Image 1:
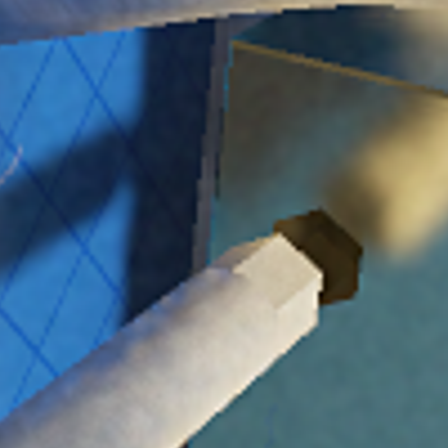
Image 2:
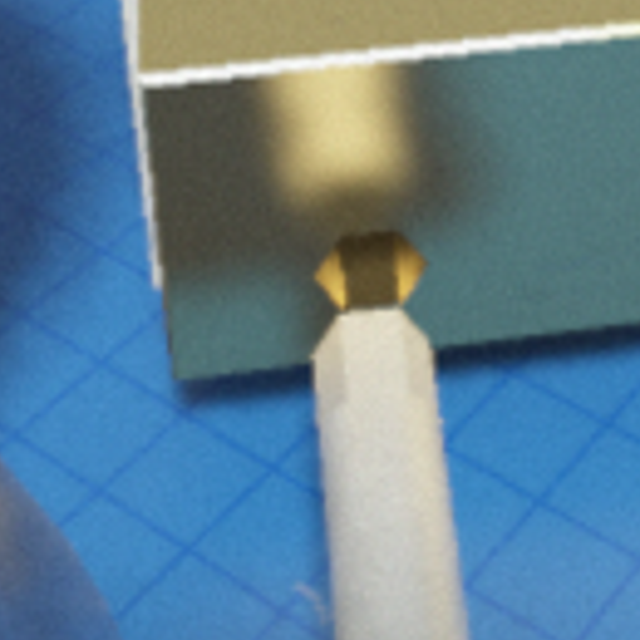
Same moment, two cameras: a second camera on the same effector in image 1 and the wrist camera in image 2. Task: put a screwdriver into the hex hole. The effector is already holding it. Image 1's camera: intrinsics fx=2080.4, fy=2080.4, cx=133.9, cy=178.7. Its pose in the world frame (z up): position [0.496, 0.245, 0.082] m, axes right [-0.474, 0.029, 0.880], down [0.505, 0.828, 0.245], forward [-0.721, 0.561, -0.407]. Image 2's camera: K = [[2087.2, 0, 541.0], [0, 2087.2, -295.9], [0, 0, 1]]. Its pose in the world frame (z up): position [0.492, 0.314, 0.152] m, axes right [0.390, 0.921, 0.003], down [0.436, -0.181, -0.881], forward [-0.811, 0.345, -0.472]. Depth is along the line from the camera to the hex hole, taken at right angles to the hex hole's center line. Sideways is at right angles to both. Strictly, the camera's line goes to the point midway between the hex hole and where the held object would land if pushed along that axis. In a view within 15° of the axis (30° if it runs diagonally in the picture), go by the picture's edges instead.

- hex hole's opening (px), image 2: (372, 269)
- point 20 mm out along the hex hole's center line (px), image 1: (215, 343)
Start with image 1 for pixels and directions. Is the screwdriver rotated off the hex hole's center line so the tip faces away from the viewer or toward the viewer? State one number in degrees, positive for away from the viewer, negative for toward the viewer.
1
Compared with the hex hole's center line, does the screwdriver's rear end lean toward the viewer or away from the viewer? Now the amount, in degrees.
toward, 1°
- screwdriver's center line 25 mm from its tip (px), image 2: (397, 594)
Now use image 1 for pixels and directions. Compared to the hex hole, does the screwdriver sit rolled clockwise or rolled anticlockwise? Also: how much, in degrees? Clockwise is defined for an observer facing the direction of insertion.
0°
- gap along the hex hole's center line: 8.7 mm
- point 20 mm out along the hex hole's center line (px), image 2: (398, 448)
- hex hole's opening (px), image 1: (314, 259)
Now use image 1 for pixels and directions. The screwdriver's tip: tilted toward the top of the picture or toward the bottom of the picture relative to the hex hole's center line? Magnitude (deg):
0°
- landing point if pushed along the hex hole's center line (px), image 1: (316, 249)
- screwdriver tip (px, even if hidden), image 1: (275, 283)
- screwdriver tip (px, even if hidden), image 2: (370, 344)
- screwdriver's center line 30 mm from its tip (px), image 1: (109, 420)
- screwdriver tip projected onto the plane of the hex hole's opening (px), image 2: (360, 270)
